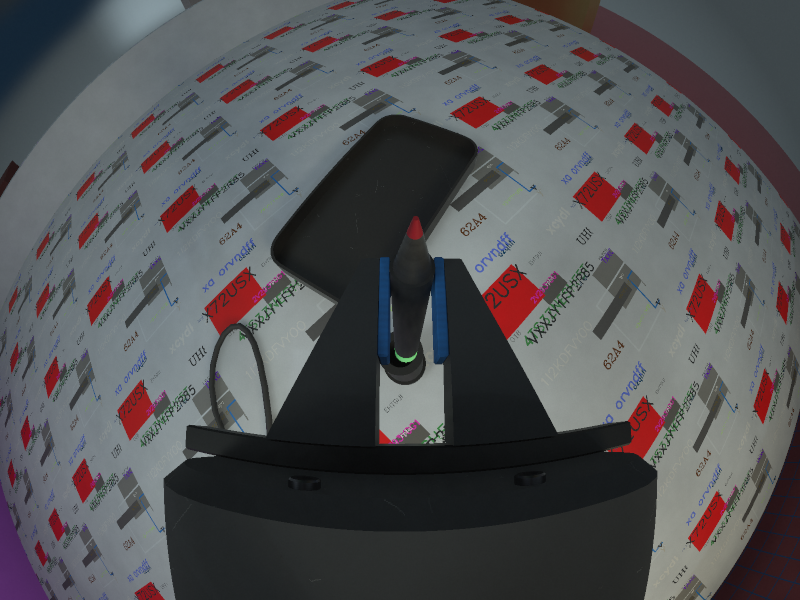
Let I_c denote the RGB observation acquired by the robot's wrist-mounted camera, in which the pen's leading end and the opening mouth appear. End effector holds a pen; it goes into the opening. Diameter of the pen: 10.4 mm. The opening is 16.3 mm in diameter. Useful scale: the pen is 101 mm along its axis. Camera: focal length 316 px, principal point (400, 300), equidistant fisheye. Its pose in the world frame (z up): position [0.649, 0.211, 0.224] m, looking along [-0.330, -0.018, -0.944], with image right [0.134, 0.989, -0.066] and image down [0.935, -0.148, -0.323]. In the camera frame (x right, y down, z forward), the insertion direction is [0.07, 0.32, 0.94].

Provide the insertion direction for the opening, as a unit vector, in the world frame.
[0.00, 0.00, -1.00]
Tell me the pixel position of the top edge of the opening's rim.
(400, 338)
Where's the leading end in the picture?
(405, 351)
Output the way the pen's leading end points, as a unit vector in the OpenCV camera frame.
[0.00, 0.39, 0.92]
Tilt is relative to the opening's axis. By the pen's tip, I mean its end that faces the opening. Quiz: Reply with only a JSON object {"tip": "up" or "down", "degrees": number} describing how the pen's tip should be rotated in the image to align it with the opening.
{"tip": "up", "degrees": 4}
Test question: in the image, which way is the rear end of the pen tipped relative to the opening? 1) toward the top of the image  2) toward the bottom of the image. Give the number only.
1
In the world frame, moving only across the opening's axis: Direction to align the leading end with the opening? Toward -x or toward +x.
-x
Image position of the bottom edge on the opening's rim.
(400, 367)
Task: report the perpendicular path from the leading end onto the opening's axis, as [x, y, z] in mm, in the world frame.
[-4.0, -3.6, 0.0]
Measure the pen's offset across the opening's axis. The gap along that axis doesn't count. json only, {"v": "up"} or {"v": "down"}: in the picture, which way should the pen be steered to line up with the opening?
{"v": "up"}
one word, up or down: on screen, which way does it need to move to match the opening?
up
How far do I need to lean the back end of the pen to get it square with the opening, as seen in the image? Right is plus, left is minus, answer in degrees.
-4°
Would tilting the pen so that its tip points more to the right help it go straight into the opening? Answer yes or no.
yes
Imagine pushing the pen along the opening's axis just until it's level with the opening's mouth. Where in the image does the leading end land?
(408, 358)
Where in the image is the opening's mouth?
(400, 352)
